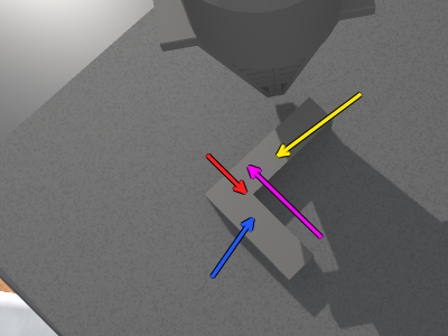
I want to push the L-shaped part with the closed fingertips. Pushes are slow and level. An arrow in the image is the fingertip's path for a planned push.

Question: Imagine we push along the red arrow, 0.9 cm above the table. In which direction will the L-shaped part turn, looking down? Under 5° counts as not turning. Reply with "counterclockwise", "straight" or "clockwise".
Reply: counterclockwise
